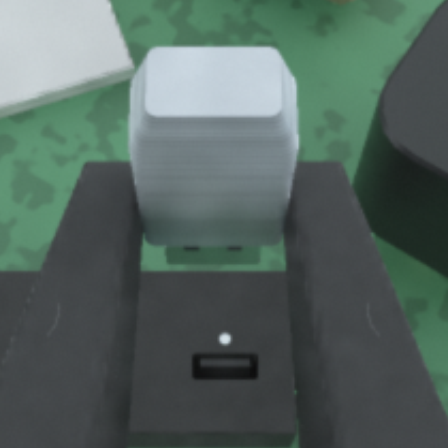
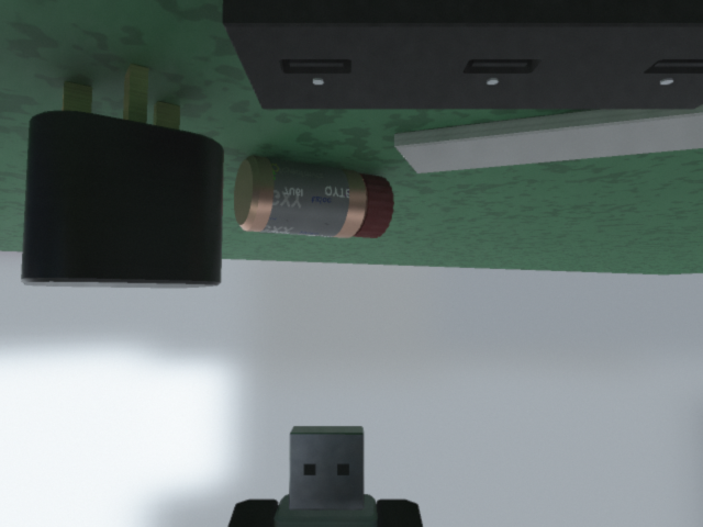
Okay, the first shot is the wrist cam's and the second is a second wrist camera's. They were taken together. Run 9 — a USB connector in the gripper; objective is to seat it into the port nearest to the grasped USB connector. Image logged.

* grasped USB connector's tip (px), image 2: [327, 429]
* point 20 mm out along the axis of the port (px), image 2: [315, 177]
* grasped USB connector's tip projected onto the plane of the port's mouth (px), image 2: [328, 63]
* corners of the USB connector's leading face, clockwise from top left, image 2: [292, 425], [363, 425], [364, 432], [289, 432]
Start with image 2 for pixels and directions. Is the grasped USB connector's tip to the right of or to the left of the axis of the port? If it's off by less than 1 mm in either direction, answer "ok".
right
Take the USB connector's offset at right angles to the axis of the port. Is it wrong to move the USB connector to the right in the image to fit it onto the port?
Yes
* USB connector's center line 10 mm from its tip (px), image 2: [327, 491]
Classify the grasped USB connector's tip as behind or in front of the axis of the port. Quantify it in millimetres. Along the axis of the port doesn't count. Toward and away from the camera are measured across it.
1.2 mm in front
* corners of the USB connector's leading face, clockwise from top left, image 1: [167, 232], [259, 232], [259, 264], [166, 264]
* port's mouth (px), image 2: [316, 66]
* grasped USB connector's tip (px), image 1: [213, 248]
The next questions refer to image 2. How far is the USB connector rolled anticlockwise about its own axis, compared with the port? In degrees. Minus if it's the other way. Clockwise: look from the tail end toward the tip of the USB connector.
0
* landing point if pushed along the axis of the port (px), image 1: [213, 371]
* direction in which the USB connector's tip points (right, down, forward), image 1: [0.00, 0.39, 0.92]
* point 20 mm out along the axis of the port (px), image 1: [226, 335]
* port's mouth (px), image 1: [225, 366]
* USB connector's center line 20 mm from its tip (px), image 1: [213, 180]
